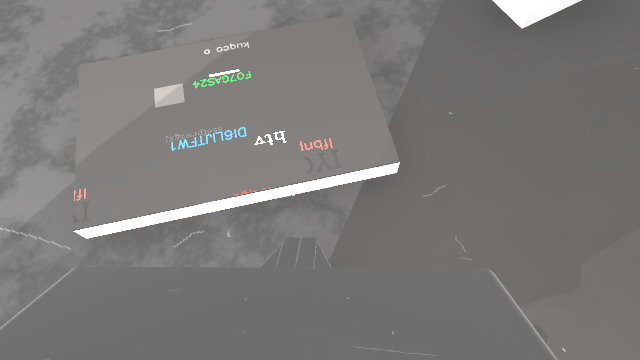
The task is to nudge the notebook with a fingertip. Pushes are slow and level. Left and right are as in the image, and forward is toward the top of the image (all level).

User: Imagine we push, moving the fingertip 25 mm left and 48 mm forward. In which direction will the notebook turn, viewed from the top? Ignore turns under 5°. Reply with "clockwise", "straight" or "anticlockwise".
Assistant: straight

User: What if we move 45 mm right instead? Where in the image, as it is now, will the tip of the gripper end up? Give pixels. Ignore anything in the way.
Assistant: [418, 248]

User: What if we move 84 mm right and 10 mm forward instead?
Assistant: [519, 221]
